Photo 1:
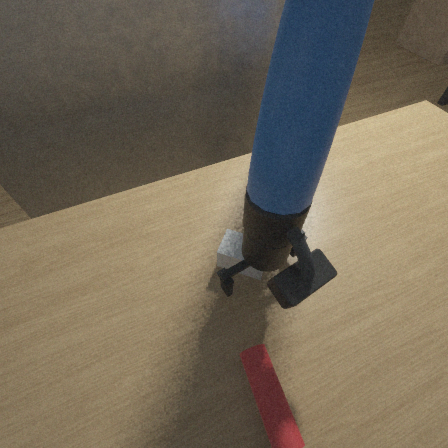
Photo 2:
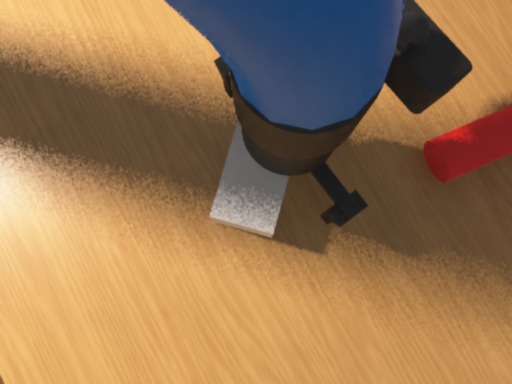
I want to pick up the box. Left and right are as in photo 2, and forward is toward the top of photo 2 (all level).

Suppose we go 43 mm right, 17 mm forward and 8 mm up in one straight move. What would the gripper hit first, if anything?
Nothing
